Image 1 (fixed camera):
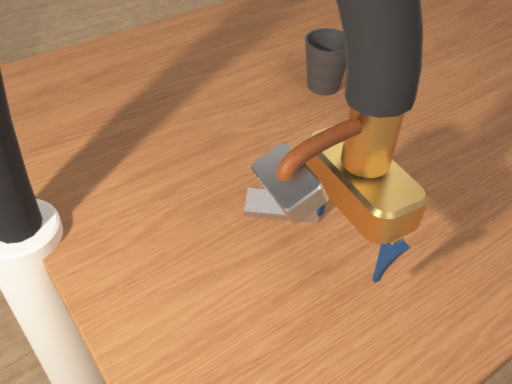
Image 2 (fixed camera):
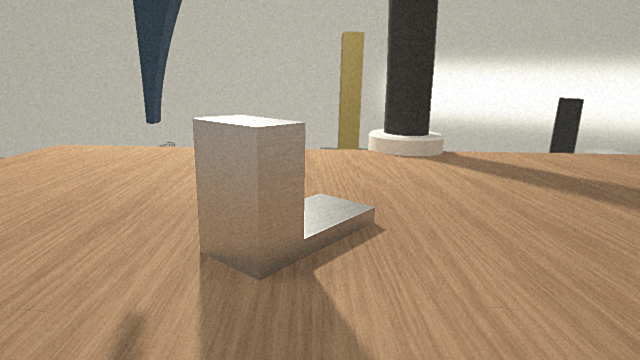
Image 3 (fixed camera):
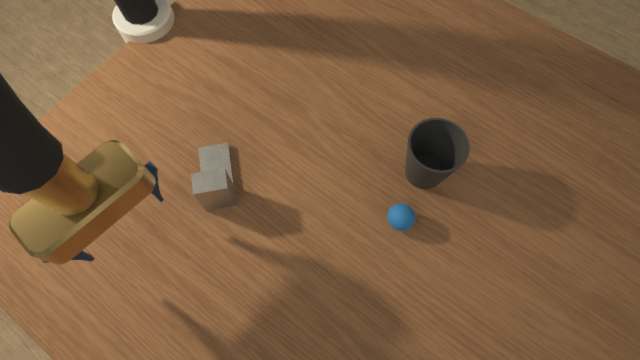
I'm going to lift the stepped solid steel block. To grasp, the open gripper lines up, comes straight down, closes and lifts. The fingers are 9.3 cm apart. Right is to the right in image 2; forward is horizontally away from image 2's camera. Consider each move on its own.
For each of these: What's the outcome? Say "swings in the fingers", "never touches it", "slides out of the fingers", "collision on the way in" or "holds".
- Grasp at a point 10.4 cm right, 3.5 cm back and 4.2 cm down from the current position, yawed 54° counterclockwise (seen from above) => holds
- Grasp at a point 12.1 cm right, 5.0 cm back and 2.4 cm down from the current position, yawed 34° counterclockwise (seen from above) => slides out of the fingers
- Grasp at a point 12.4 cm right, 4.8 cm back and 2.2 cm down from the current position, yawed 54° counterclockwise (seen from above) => never touches it
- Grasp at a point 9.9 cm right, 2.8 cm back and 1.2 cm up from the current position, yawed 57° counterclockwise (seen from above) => never touches it
